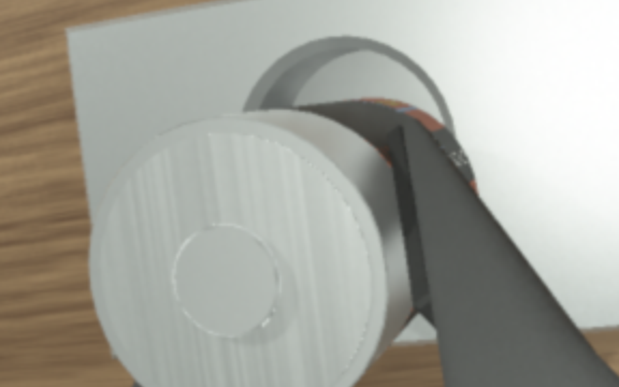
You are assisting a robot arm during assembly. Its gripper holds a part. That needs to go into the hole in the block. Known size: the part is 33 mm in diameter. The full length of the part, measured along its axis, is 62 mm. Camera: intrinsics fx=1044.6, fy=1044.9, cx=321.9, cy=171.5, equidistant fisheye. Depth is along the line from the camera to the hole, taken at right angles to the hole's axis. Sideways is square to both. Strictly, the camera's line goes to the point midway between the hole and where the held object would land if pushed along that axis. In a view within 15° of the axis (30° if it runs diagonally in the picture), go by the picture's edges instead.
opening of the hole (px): [343, 151]
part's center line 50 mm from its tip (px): [265, 260]
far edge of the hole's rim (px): [254, 187]
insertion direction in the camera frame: [0.29, -0.10, 0.95]
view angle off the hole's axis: 16.4°
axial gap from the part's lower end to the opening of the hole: 8.8 mm
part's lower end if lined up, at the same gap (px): [328, 155]
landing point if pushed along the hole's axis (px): [388, 196]
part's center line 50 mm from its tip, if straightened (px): [265, 260]
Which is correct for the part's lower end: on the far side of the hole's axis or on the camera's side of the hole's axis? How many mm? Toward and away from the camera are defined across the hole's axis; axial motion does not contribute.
camera's side, 4.2 mm
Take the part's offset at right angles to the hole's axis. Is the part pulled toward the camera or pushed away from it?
pulled
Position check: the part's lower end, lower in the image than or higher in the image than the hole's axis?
lower
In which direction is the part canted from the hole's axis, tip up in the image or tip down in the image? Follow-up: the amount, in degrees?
0.0°
